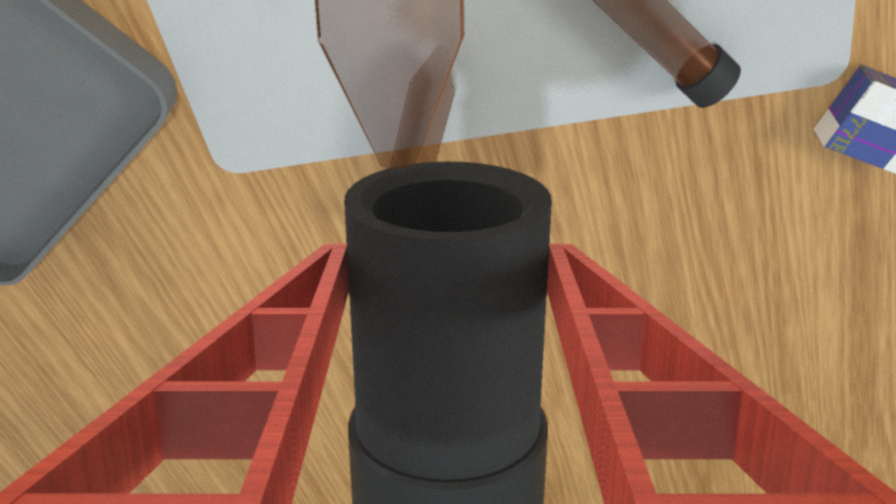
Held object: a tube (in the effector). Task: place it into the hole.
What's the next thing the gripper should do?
Swing the tube's tail end 3.7° to the near side, pivoting on its leading end. Move the tube 7.4 mm right and 3.3 mm to the far side. Then guide it straight in.

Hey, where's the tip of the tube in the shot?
(397, 164)

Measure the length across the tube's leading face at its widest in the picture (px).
35

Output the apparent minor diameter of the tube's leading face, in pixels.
10

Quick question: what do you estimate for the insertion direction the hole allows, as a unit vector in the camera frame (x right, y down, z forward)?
[0.00, 0.90, 0.43]

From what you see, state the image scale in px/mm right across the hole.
6.5

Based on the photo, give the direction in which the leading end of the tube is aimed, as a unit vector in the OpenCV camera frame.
[0.03, 0.93, 0.37]

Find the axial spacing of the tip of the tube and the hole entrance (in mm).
6.5

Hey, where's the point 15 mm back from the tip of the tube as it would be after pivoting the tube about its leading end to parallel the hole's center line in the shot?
(395, 61)

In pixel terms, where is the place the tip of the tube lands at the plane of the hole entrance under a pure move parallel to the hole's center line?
(398, 205)
